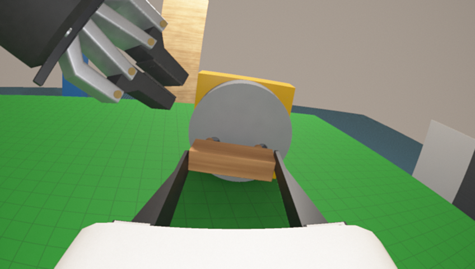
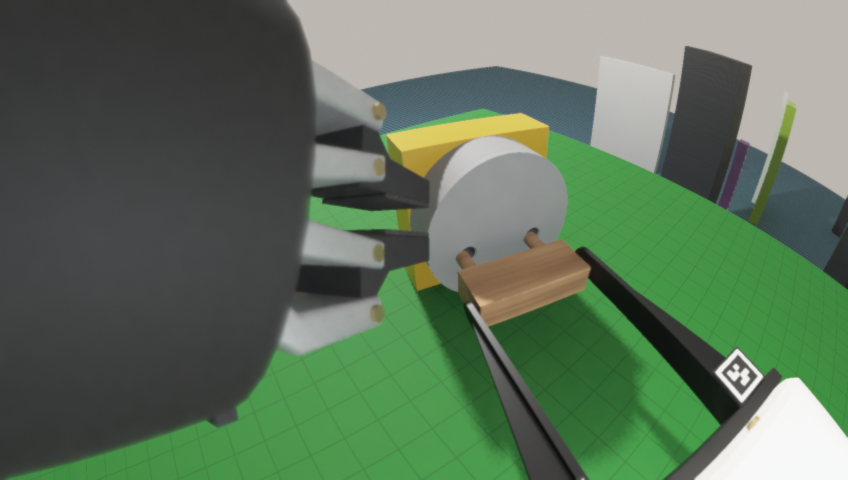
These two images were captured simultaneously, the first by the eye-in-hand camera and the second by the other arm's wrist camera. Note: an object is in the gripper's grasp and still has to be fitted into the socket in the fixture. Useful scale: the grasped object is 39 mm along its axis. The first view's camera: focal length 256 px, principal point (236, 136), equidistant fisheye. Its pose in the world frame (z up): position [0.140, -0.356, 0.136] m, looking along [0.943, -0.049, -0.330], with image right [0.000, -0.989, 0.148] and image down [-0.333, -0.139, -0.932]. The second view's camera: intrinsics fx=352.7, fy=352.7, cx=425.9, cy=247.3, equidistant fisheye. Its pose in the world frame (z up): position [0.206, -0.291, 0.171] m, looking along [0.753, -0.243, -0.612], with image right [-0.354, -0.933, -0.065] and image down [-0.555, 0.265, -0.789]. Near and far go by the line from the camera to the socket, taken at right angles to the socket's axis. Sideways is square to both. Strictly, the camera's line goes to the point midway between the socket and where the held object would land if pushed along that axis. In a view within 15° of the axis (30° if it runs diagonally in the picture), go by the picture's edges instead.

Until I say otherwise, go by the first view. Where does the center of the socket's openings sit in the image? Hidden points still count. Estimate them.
(238, 146)

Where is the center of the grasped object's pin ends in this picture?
(233, 145)

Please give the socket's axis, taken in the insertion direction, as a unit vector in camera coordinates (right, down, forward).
[0.00, -0.33, 0.94]

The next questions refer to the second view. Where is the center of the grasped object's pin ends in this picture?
(496, 246)

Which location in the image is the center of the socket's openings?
(501, 244)

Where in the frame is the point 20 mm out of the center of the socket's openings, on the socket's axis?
(523, 268)

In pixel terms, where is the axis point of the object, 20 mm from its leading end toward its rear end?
(517, 271)

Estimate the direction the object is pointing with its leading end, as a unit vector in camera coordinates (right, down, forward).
[-0.32, -0.56, 0.76]

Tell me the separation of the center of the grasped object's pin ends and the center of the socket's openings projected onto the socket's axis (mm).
0.9

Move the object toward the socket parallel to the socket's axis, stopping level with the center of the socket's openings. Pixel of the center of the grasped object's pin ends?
(495, 245)

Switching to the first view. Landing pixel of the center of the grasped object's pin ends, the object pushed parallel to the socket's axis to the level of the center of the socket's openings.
(233, 144)

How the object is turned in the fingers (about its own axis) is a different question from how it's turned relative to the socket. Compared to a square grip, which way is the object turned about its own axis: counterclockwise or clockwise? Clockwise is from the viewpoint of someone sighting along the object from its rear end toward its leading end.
clockwise

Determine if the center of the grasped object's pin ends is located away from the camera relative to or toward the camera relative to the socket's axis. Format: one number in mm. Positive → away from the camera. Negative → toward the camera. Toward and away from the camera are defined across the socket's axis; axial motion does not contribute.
-1.2

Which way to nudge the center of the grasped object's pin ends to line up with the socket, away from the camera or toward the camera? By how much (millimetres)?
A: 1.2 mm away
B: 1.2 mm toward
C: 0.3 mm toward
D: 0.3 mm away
A

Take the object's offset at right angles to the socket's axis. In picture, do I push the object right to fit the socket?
Yes

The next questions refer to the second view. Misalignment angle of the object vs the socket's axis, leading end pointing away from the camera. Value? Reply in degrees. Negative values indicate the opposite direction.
1

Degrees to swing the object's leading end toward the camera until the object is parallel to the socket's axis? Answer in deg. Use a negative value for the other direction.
1

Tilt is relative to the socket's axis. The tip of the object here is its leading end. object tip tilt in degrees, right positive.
2

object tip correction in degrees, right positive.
-2
